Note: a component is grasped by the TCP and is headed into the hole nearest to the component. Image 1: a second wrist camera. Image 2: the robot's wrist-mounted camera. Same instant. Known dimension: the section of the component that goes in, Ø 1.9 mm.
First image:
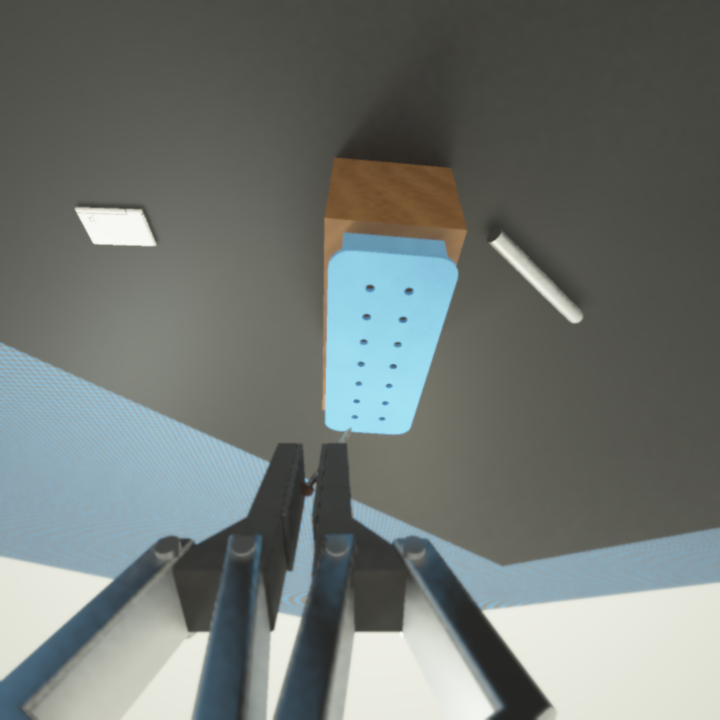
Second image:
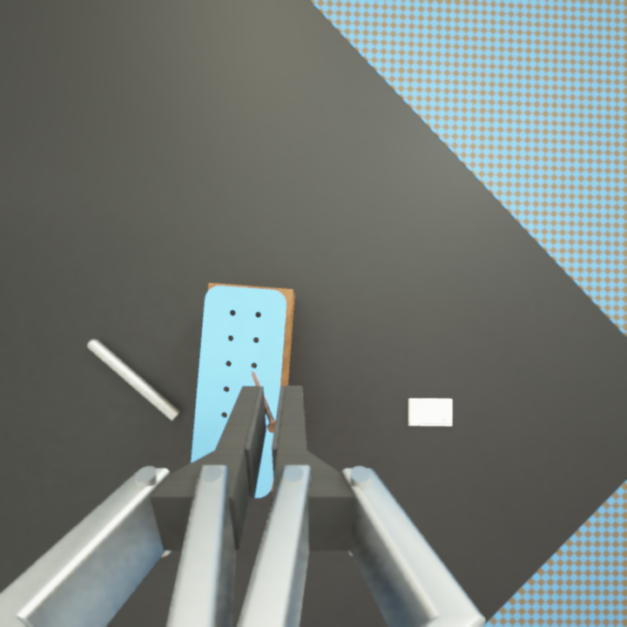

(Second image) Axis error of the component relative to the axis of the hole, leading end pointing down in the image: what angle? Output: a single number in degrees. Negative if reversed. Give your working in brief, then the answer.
Leading end at (252, 370)
30 mm back along its center line: (271, 419)
If it were straight, that would be at (238, 382)
The difference has a component of 39.6 px down in the image
At about 3.16 px/mm, that's 39.6 / 3.16 = 12.5 mm
Its back end leans asin(12.5 / 30) = 25° that way, so its leading end points up in the image
Final answer: -25
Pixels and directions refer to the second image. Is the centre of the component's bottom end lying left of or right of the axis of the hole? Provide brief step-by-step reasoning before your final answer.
Leading end at (252, 370), hole at (254, 365)
Gap along the axis ≈ 19.1 mm
Pushed straight in, it lands at (258, 365)
Its miss has a component of 4.2 px right
Scale that way ≈ 2.23 px/mm
Offset = 4.2 / 2.23 = 1.9 mm
Final answer: Right
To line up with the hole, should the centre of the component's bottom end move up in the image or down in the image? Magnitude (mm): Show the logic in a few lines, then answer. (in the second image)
Leading end at (252, 370), hole at (254, 365)
Gap along the axis ≈ 19.1 mm
Pushed straight in, it lands at (258, 365)
Its miss has a component of 0.2 px up in the image
Scale that way ≈ 2.23 px/mm
Offset = 0.2 / 2.23 = 0.1 mm
Final answer: Down, 0.1 mm
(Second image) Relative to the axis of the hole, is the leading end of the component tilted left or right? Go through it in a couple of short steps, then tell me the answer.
Leading end at (252, 370)
30 mm back along its center line: (271, 419)
If it were straight, that would be at (238, 382)
The difference has a component of 30.5 px right
At about 3.15 px/mm, that's 30.5 / 3.15 = 9.7 mm
Its back end leans asin(9.7 / 30) = 19° that way, so its leading end points left
Final answer: Left
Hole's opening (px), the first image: (358, 383)
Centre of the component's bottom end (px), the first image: (351, 427)
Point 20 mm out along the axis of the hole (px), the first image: (356, 429)
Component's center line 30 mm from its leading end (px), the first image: (312, 481)
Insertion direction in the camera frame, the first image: [0.03, -0.76, 0.65]
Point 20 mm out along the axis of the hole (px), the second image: (247, 371)
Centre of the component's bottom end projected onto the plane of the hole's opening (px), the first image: (353, 383)
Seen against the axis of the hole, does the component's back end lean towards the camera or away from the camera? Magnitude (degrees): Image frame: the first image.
Towards, 26°
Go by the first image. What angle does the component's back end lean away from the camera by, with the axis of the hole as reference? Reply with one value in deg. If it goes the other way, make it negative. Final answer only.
-26
